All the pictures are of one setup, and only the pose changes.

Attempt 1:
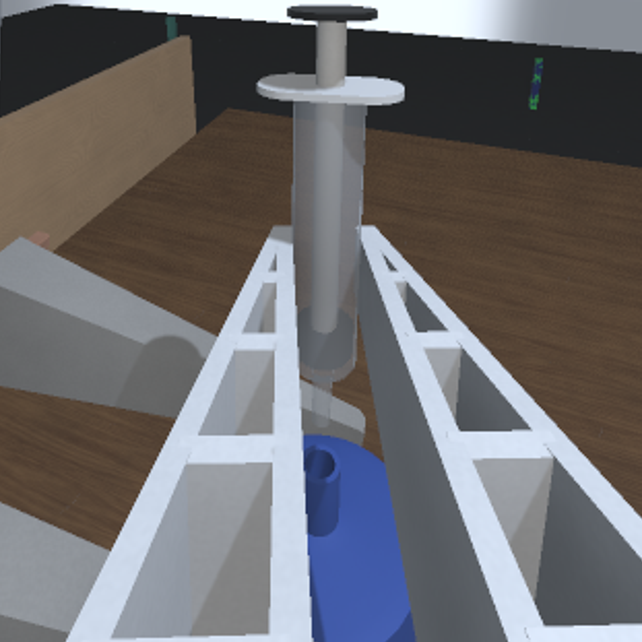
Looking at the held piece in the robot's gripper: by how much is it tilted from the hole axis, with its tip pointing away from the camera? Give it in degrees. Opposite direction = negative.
0
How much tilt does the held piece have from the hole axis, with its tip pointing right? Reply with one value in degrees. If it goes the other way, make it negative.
0
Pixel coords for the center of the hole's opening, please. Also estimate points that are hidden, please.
(320, 463)
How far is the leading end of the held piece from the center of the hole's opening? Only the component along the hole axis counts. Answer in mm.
12.0 mm

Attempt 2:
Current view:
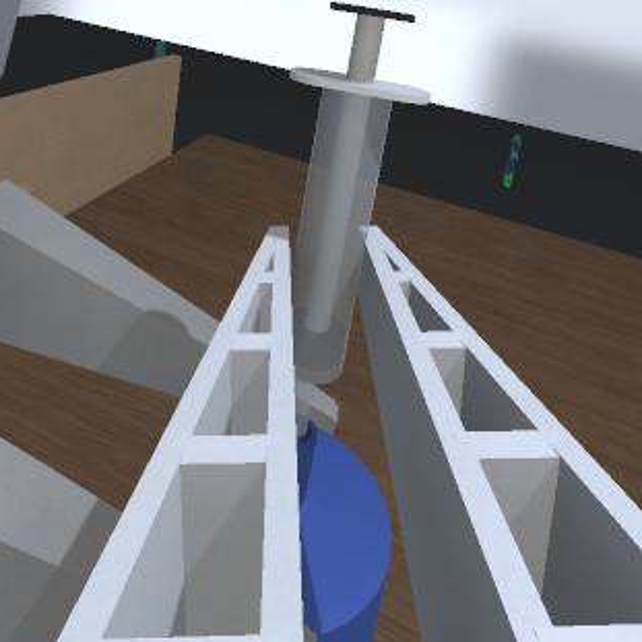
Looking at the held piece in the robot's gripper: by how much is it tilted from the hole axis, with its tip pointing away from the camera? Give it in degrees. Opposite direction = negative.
0
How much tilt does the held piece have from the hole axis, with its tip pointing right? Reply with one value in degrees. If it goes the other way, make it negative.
0
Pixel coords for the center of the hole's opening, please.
(296, 429)
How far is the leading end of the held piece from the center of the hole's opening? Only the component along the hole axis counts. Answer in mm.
0.3 mm

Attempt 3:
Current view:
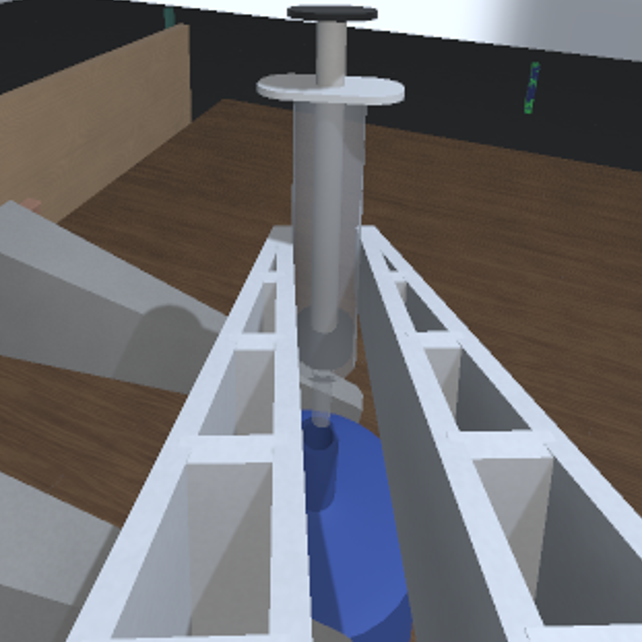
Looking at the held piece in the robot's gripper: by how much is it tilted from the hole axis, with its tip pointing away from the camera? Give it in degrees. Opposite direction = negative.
0
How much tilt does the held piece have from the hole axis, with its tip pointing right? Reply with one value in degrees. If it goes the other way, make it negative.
2
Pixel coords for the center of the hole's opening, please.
(317, 435)
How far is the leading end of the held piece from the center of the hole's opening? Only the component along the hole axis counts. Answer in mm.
0.6 mm
